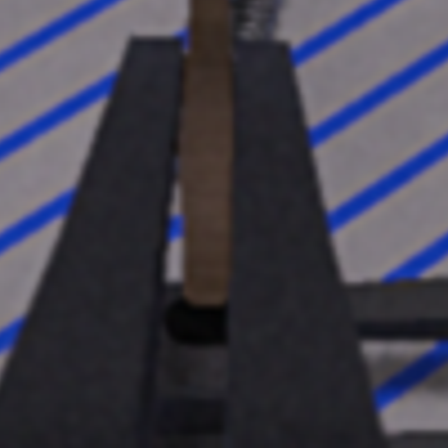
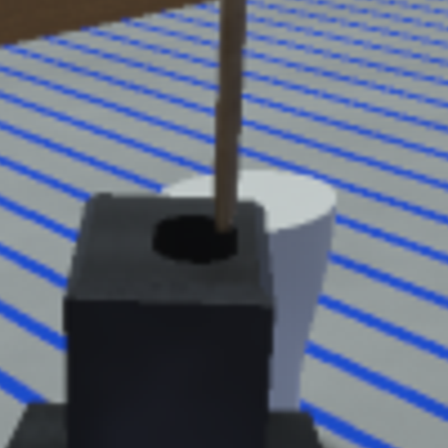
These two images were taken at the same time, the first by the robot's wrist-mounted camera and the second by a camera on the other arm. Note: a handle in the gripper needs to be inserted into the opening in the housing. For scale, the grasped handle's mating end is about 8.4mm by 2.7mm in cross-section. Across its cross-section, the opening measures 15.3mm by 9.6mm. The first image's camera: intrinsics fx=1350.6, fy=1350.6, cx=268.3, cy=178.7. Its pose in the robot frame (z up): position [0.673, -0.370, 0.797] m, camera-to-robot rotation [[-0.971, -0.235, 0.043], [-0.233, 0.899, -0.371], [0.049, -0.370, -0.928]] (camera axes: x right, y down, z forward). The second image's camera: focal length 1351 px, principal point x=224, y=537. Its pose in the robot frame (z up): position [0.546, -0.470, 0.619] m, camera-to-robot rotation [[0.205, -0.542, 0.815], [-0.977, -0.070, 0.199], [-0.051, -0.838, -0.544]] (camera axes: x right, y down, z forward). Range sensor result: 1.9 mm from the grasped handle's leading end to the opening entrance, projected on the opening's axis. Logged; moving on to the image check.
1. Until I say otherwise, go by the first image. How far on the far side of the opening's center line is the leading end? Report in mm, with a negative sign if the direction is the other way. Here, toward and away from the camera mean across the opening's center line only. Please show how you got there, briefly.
The first image: leading end at x=206, y=300, opening at x=205, y=321
The second image: leading end at x=223, y=222, opening at x=195, y=238
Let g be the gap along the axis, d the offset away from the first image's camera, and s the offset to the right in the first image
s ≈ 0.1 mm
In the first image it looks 3.6 mm out along the axis: 0.36 g + 0.93 d = 3.6
In the second image it looks 1.8 mm out along the axis: 0.94 g + 0.01 d - 0.35 s = 1.8
Solving: g = 1.9 mm, d = 3.1 mm
Final answer: 3.1

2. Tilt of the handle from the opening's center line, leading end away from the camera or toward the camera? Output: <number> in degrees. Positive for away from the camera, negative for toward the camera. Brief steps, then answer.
Leading end at x=206, y=300
50 mm back along its center line: x=207, y=171
If it were straight, that would be at x=209, y=171
The difference has a component of 0.1 px away from the camera
At about 6.11 px/mm, that's 0.1 / 6.11 = 0.0 mm
Its rear end leans asin(0.0 / 50) = 0° that way
Final answer: 0

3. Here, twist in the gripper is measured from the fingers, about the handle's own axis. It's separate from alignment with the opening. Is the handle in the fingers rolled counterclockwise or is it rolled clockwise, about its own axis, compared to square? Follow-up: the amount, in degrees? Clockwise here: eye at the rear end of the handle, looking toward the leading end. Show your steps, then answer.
Across its leading end, its midline runs from x=192, y=300 to x=221, y=301
Square in the fingers, that would run from x=192, y=300 to x=221, y=301
So it's rolled about 0°
Final answer: 0°
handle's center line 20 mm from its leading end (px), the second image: x=231, y=37
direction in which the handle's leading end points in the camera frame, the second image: [-0.04, 0.84, 0.54]
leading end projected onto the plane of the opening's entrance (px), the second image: x=222, y=239
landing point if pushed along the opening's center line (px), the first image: x=206, y=305

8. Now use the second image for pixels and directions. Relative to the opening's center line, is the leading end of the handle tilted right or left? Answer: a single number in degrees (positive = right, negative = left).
0
